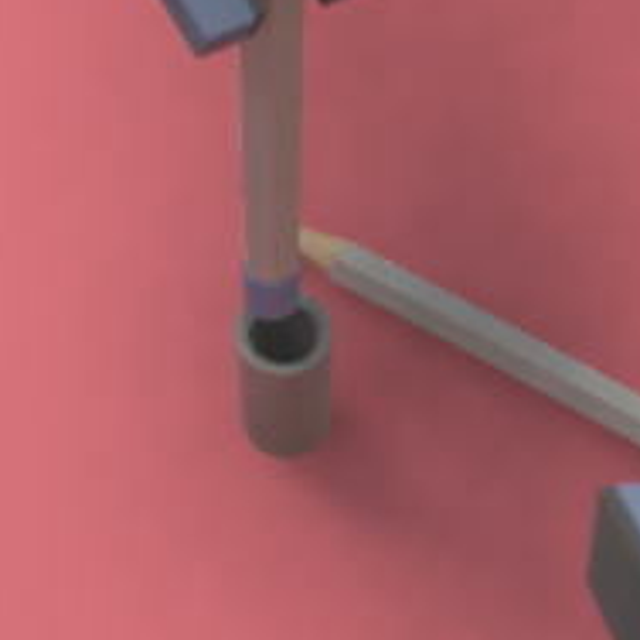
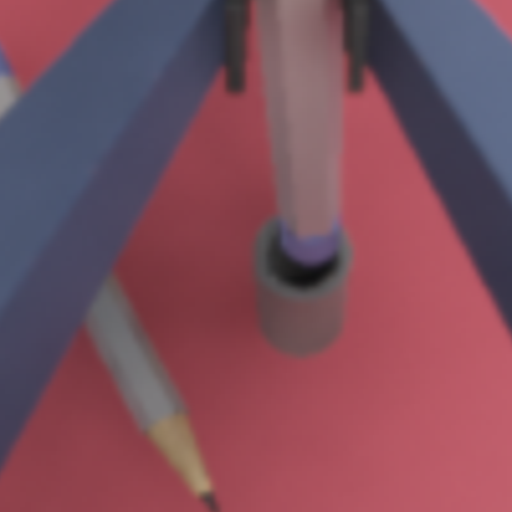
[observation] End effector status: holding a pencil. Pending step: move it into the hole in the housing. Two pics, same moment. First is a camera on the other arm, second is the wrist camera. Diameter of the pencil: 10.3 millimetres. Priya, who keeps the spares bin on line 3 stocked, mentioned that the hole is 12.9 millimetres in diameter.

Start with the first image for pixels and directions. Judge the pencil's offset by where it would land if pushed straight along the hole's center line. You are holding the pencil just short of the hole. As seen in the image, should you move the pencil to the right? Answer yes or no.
Yes
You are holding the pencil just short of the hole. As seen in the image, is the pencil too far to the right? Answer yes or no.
No
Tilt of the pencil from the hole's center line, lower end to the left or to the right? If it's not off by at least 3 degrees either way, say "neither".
neither
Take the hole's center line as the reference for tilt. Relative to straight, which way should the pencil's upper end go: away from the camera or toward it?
Its upper end should go toward the camera.
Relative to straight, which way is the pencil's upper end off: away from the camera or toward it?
Its upper end is off away from the camera.
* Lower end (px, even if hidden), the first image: [272, 298]
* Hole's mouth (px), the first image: [283, 330]
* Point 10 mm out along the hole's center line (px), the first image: [282, 303]
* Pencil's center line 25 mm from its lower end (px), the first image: [271, 217]
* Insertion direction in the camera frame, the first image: [0.02, 0.39, 0.92]
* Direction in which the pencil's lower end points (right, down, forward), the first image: [0.00, 0.42, 0.91]
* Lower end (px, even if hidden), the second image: [311, 237]
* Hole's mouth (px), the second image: [302, 253]
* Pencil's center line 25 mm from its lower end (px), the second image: [308, 180]
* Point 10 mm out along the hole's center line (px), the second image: [303, 232]
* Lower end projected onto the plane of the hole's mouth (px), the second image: [310, 260]
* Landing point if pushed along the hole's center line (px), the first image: [273, 328]
